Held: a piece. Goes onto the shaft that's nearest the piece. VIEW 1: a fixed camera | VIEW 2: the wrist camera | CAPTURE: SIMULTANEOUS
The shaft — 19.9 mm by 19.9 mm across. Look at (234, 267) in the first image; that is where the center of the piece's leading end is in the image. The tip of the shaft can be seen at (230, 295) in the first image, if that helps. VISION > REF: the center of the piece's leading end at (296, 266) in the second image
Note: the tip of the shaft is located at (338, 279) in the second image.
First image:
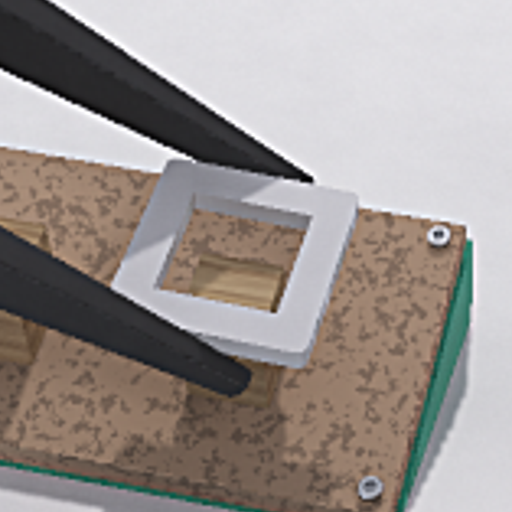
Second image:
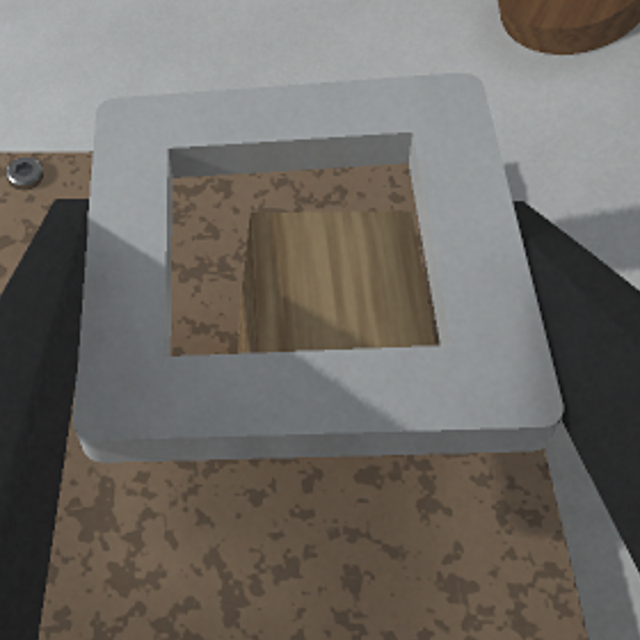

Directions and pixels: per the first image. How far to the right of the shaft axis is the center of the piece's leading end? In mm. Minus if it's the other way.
1.9
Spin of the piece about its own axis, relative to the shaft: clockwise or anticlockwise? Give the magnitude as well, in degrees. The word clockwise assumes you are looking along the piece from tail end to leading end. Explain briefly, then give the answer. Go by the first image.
Across its leading end, its midline runs from (136, 247) to (334, 287)
Matched to the shaft, that would run from (136, 248) to (334, 286)
So it's rolled about 1° clockwise
Answer: clockwise, 1 degree
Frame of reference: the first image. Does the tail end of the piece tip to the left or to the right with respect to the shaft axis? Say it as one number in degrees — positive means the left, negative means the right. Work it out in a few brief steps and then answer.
Leading end at (234, 267)
10 mm back along its center line: (233, 238)
If it were straight, that would be at (231, 241)
The difference has a component of 3.1 px to the right
At about 4.44 px/mm, that's 3.1 / 4.44 = 0.7 mm
Its tail end leans asin(0.7 / 10) = 4° that way, so its leading end points to the left
Answer: -4
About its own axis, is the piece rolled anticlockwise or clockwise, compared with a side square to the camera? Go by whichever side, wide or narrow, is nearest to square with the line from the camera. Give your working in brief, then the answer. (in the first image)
Across its leading end, its midline runs from (136, 247) to (334, 287)
Square to the camera, that would run from (130, 274) to (337, 260)
So it's rolled about 19° clockwise
Answer: clockwise
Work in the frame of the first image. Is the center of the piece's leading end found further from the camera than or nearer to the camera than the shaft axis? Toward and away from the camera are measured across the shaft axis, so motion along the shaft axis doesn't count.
further
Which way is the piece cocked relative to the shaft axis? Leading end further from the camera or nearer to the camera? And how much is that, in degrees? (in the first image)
nearer, 5 degrees
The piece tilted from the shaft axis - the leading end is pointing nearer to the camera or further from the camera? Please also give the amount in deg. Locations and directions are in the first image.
nearer, 5 degrees
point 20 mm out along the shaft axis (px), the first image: (223, 243)
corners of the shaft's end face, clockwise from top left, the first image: (201, 252), (283, 266), (259, 340), (175, 324)
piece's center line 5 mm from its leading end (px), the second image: (296, 240)
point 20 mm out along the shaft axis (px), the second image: (365, 173)
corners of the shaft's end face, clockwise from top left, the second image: (250, 212), (411, 211), (436, 354), (258, 353)
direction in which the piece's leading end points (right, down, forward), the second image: [0.13, 0.60, 0.79]
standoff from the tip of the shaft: 3.2 mm
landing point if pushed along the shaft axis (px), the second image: (293, 281)
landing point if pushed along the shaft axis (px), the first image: (236, 275)
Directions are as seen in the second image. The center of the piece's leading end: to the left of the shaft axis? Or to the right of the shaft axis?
left
